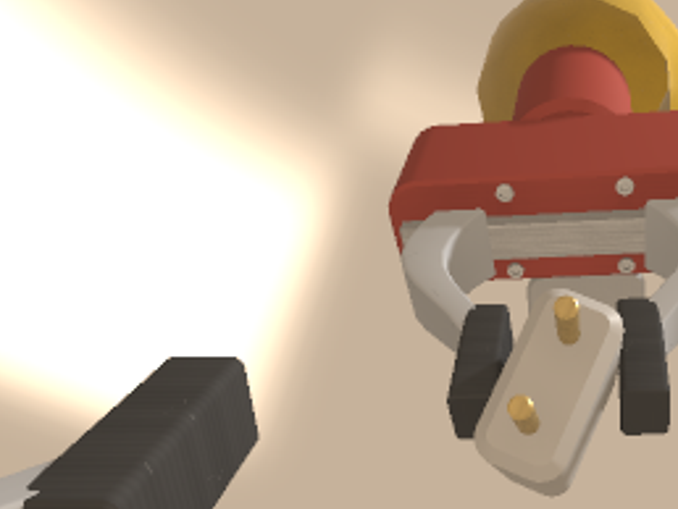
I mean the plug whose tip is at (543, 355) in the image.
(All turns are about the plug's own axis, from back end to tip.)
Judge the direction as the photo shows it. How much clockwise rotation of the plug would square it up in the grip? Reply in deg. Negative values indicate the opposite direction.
-25
